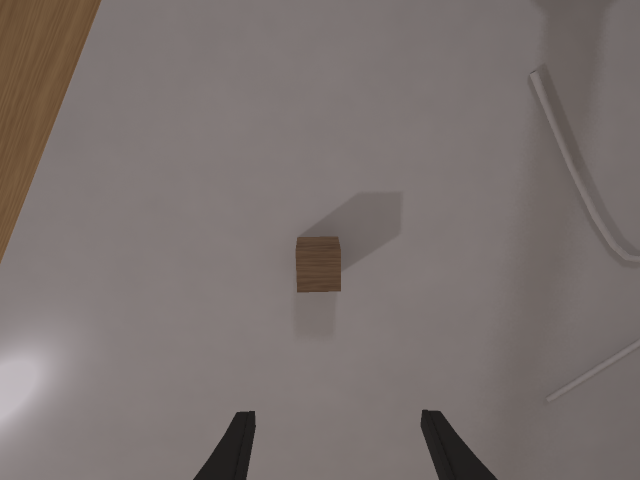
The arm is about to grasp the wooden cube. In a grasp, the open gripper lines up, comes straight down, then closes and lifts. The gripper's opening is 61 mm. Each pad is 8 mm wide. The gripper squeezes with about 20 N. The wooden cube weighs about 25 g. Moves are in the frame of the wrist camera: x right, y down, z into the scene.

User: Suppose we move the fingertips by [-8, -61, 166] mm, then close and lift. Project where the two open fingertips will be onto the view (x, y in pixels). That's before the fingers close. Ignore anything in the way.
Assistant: [280, 246] and [356, 246]

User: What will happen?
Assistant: It's held firmly, and lifts cleanly.
